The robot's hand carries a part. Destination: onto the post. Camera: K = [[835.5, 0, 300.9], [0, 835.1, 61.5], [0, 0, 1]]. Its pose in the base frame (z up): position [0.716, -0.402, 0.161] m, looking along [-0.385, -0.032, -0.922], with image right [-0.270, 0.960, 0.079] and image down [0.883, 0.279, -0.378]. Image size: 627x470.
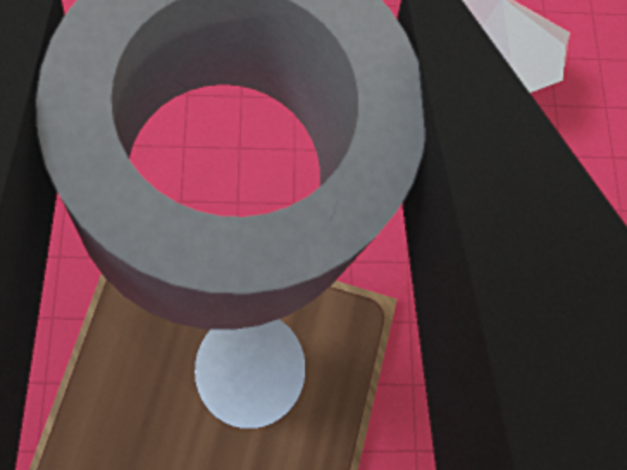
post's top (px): [250, 368]
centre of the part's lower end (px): [225, 173]
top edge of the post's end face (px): [251, 311]
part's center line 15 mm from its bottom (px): [234, 115]
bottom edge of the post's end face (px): [249, 428]
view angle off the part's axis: 17.2°
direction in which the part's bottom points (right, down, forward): [-0.13, 0.42, 0.90]
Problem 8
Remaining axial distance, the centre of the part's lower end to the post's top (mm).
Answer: Unclear from nearly end-on: roughly 25 to 36 mm. A look from the side would settle it.
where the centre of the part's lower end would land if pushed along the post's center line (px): [226, 229]
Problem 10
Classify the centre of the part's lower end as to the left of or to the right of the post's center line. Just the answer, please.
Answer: left
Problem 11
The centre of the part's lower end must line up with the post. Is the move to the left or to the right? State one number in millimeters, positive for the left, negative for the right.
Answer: -3.3
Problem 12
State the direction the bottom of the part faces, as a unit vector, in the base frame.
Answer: [0.06, -0.04, -1.00]
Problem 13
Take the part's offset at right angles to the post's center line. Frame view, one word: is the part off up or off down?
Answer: up
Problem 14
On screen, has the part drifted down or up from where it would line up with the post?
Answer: Up
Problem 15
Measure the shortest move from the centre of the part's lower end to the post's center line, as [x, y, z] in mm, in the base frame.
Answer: [14.5, 7.5, 0.0]
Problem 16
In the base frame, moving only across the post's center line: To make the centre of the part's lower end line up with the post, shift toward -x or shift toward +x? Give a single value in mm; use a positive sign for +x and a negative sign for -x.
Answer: 14.5
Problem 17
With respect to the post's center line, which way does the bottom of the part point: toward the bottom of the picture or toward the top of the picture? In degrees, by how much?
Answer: down, 2.5°
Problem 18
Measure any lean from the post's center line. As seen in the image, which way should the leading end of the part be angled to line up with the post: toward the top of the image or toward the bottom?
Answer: top
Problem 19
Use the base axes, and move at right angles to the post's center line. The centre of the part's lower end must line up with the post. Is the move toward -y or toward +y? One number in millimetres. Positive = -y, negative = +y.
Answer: -7.5
